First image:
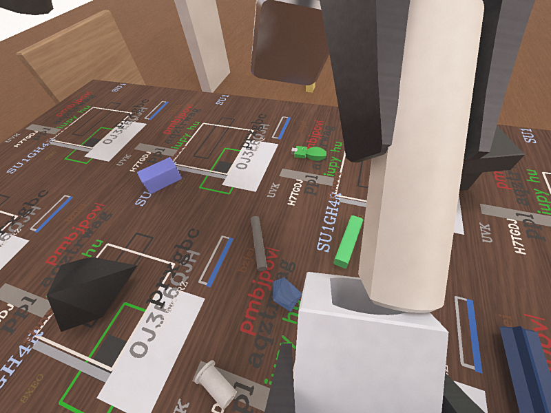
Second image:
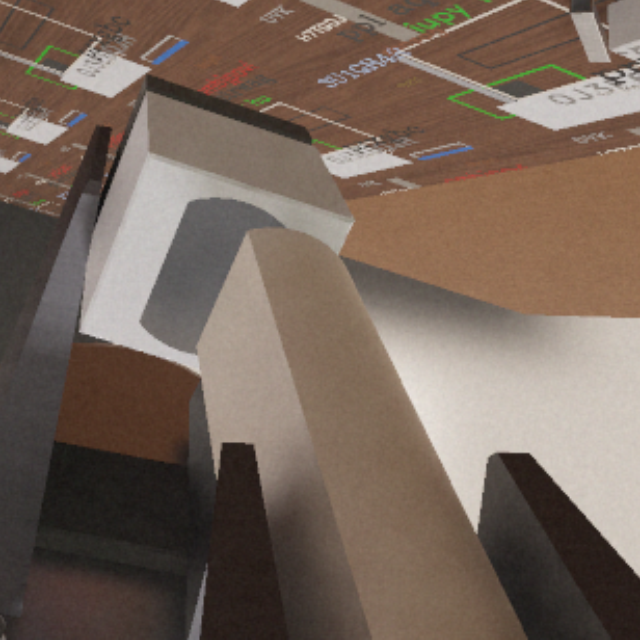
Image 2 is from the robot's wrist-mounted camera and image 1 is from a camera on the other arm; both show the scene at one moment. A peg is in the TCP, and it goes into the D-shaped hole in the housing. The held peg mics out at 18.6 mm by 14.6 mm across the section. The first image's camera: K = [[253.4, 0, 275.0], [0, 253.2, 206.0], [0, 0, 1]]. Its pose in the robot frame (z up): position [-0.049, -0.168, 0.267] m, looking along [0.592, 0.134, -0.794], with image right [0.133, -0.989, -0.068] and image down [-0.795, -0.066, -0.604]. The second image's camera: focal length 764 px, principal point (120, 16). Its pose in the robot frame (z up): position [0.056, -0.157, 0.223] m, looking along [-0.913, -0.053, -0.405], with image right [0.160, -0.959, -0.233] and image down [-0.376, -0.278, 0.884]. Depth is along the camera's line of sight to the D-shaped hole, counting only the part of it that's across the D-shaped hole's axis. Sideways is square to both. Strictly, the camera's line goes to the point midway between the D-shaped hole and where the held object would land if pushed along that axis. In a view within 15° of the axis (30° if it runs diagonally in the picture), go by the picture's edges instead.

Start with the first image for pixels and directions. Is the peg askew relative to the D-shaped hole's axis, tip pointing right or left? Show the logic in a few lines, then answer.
Tip at (389, 293)
50 mm back along its center line: (420, 42)
If it were straight, that would be at (409, 45)
The difference has a component of 11.5 px right
At about 5.83 px/mm, that's 11.5 / 5.83 = 2.0 mm
Its rear end leans asin(2.0 / 50) = 2° that way, so its tip points left
Answer: Left
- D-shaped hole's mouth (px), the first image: (359, 293)
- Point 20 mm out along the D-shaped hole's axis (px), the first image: (366, 197)
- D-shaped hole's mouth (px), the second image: (213, 279)
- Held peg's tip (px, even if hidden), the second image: (265, 297)
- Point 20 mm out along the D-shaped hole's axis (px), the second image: (236, 420)
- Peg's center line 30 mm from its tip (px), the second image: (346, 565)
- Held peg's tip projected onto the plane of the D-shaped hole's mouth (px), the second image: (264, 294)
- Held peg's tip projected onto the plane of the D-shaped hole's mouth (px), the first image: (389, 296)
